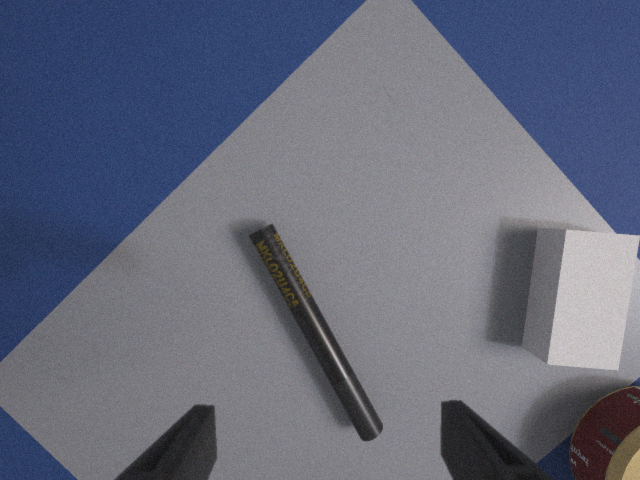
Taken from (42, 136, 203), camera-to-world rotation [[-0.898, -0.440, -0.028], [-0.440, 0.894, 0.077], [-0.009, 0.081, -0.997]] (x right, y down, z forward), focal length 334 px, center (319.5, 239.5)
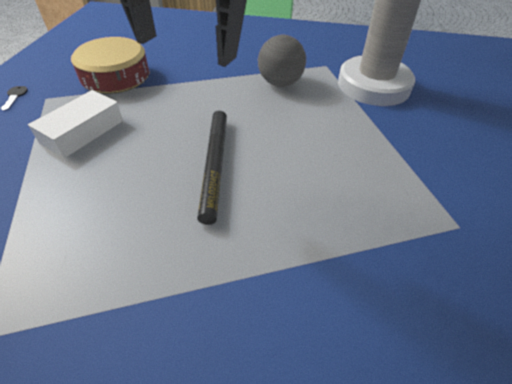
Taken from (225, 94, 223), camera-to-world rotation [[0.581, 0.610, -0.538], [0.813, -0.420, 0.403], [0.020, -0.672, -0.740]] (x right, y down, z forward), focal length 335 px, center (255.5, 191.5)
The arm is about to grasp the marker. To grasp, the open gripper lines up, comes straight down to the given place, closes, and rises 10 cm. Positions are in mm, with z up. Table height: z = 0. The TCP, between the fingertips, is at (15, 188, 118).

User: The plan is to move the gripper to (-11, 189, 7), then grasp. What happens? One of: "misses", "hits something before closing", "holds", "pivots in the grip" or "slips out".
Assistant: hits something before closing

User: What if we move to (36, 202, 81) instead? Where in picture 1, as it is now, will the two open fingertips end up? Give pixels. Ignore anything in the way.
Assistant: (181, 376) and (338, 374)

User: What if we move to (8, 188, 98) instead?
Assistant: (256, 402) and (439, 398)

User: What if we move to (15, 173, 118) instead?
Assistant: (239, 385) and (465, 381)

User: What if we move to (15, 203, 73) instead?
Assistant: (235, 392) and (383, 389)

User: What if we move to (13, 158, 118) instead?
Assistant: (271, 340) and (501, 335)

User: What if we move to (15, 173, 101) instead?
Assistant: (253, 356) and (442, 353)

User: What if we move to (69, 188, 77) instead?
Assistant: (124, 303) and (278, 300)
